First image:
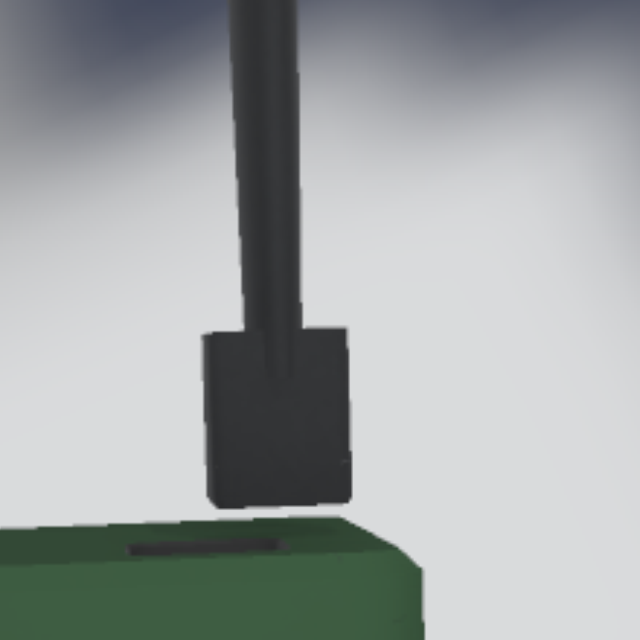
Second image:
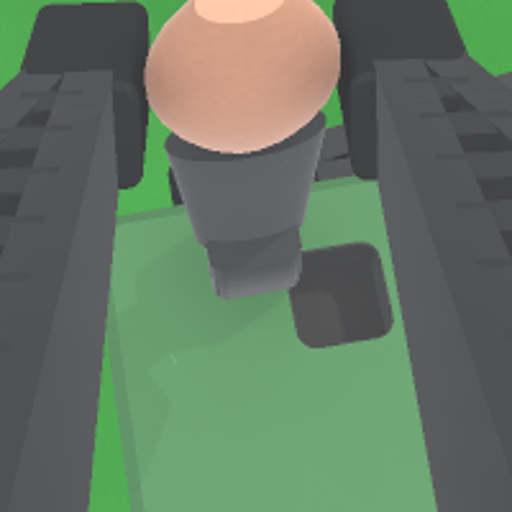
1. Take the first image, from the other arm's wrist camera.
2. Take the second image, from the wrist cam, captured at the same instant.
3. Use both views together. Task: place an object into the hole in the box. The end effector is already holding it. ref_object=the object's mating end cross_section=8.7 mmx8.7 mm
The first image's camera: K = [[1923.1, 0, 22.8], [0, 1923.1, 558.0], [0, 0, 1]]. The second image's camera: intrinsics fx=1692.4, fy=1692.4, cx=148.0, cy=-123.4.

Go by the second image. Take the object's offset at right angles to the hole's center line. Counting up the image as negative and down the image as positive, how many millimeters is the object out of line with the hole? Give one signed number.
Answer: -4 mm
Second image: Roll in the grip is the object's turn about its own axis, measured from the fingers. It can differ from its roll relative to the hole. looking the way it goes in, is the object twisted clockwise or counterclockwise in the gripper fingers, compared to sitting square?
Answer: counterclockwise
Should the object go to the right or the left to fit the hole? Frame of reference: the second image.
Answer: It should go to the right.
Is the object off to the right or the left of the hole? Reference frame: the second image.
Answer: It's off to the left.
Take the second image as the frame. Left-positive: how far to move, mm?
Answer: -9 mm
